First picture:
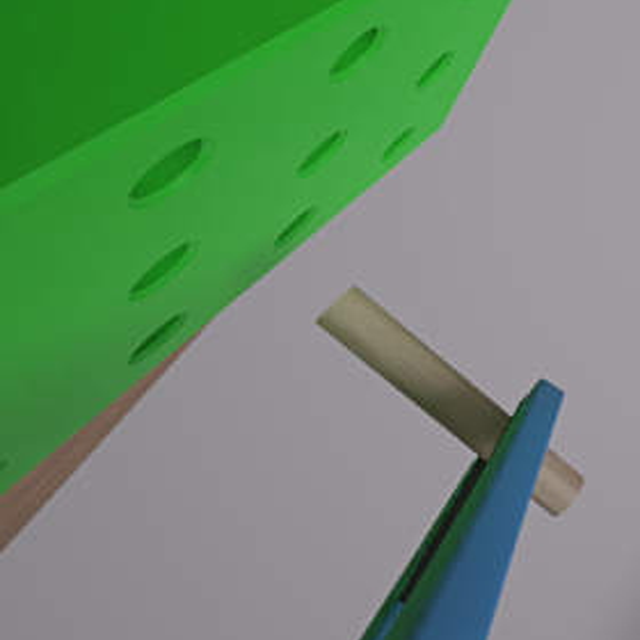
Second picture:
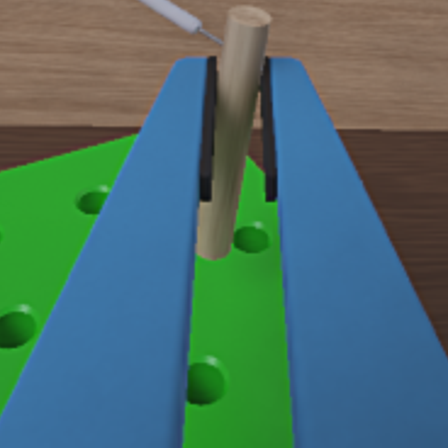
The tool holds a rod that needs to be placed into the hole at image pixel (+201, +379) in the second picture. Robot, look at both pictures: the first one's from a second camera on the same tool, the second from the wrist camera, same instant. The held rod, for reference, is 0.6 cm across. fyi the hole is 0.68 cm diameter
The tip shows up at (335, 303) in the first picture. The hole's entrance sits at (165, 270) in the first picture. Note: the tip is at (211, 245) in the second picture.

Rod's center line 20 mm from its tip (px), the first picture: (459, 406)
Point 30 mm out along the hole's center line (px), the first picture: (403, 435)
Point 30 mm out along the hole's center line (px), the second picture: (211, 209)
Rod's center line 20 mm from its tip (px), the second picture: (229, 134)
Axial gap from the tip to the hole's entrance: 13.6 mm
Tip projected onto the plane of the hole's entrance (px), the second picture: (207, 314)
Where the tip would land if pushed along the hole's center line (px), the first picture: (239, 234)
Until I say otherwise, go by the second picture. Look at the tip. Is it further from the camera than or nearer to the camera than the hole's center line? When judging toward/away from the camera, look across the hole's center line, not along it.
Further
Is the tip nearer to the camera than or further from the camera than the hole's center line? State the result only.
Further
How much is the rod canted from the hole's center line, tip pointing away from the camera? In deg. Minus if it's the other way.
0
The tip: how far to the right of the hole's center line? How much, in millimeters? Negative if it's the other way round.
0.3
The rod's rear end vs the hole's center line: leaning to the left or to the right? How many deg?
5° right
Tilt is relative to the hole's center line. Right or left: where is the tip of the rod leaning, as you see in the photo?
left
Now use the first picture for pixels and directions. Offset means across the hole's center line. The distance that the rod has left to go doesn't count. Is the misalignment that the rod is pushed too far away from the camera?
Yes
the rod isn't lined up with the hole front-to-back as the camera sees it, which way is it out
back, away from the camera
